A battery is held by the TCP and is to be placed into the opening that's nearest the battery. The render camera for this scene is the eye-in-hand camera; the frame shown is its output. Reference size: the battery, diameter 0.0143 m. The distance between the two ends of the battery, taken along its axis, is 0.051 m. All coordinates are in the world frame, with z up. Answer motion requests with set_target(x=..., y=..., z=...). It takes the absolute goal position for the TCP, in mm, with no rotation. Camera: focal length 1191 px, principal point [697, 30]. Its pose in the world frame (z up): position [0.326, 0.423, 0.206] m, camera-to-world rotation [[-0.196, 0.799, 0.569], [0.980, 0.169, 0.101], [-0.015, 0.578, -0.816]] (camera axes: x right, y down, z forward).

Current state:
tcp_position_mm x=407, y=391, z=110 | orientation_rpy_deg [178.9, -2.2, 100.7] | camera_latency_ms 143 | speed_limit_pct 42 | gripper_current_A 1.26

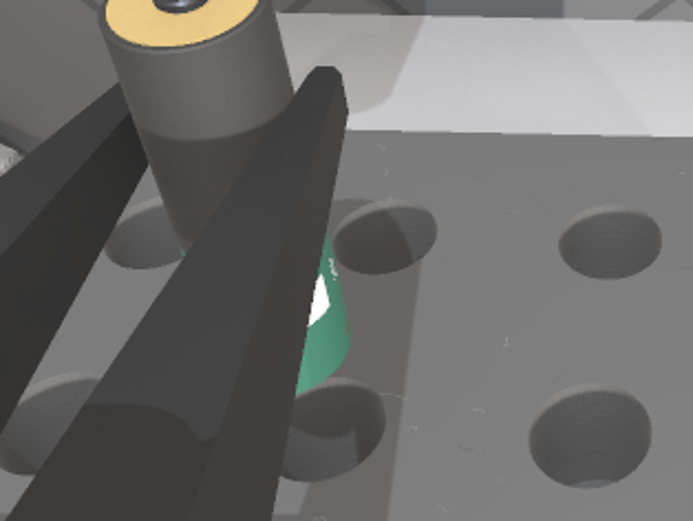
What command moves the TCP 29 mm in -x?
set_target(x=378, y=391, z=110)
